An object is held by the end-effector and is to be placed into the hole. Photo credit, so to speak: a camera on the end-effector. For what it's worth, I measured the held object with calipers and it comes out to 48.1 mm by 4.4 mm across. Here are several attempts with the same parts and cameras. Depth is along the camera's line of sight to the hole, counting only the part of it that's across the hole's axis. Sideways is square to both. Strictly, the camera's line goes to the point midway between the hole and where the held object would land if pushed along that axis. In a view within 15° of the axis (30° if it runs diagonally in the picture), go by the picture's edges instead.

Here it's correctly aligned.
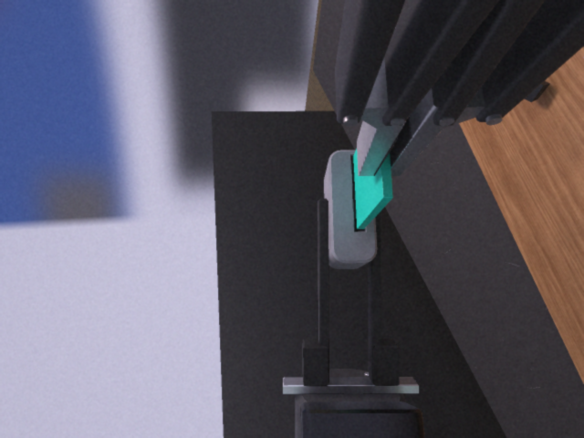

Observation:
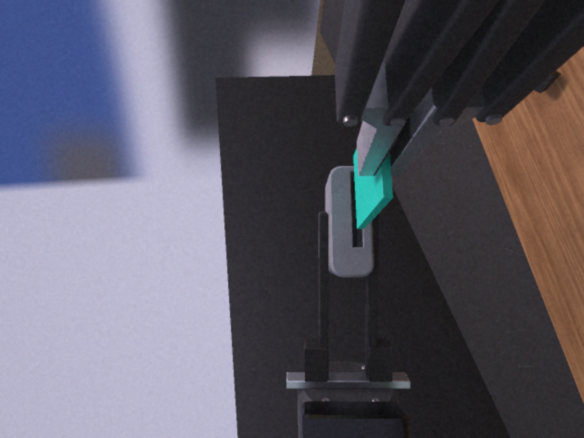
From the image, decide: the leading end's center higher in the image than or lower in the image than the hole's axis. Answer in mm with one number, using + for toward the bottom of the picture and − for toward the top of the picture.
-9.1
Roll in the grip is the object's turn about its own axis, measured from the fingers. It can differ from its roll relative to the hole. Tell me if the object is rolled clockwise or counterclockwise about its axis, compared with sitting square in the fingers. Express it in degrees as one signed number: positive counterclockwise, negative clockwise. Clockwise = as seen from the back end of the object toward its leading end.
0.0
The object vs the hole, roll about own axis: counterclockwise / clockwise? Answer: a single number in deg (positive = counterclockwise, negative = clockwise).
0.0

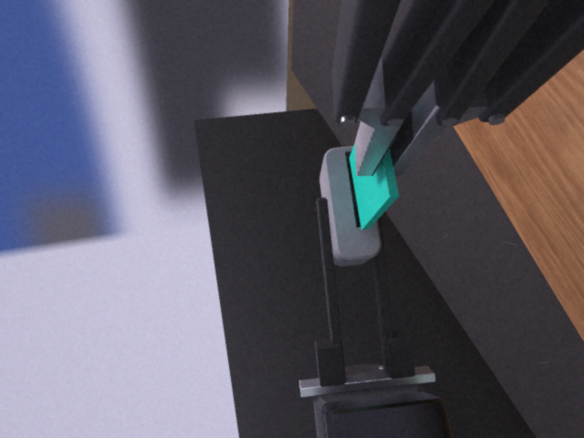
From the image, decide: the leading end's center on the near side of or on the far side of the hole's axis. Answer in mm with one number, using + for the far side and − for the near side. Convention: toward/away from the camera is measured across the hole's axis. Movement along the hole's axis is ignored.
-2.2
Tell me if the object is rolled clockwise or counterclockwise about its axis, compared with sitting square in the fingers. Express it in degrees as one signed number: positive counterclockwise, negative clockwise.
6.4
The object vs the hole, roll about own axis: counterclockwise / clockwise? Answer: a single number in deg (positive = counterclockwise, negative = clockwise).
0.5
